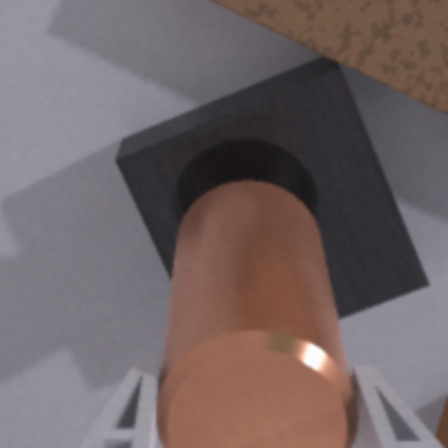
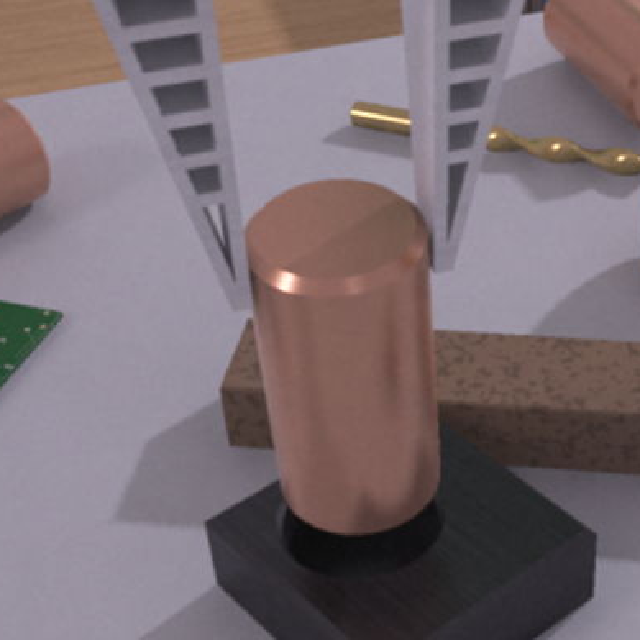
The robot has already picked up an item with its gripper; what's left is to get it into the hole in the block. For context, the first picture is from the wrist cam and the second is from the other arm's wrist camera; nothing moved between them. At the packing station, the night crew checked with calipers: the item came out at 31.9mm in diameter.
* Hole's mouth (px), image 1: x=244, y=209
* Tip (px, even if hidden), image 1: x=248, y=243
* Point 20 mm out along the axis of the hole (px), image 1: x=248, y=241
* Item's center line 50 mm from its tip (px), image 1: x=254, y=377
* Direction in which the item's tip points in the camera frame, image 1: [0.05, -0.26, 0.97]
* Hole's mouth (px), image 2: x=360, y=517
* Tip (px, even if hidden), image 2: x=361, y=480
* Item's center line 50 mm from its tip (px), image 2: x=340, y=287
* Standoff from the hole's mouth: 13.2 mm
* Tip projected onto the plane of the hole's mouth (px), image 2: x=365, y=527
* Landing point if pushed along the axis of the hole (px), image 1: x=245, y=222
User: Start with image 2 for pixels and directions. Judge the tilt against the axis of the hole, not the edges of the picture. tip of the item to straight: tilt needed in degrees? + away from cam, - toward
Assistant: -4°
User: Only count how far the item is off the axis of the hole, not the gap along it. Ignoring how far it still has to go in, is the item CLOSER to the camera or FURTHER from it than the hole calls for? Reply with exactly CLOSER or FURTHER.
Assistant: CLOSER
